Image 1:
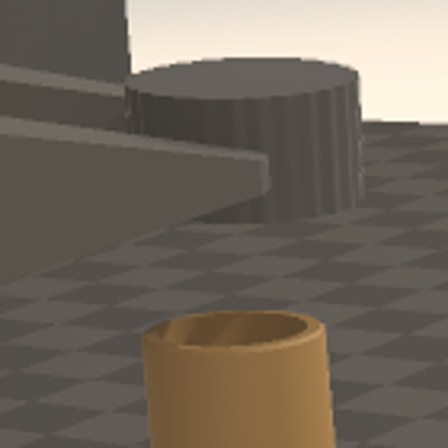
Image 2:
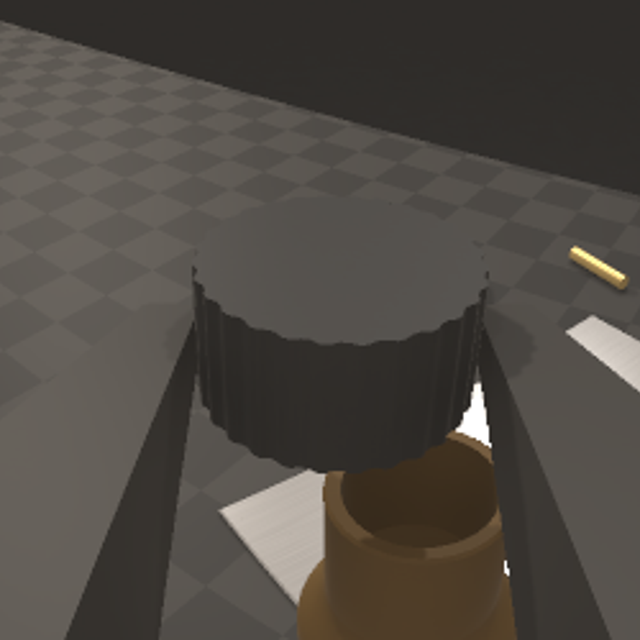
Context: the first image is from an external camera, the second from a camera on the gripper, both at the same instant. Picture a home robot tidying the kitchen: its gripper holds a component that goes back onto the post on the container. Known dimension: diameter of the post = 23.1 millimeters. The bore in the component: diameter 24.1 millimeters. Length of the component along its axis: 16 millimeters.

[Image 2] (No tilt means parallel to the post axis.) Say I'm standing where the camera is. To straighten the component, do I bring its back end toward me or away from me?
Toward

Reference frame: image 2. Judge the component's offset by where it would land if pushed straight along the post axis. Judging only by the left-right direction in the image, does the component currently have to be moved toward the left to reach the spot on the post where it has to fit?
No

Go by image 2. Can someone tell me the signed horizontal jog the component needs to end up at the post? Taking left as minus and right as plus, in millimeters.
+10.2 mm

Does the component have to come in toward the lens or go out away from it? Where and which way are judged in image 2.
in

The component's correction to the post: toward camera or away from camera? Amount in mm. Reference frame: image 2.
Toward camera, 2.6 mm.

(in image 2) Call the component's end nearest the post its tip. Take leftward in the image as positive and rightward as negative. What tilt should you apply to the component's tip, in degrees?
-2°

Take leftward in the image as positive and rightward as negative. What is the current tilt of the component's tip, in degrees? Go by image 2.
2°
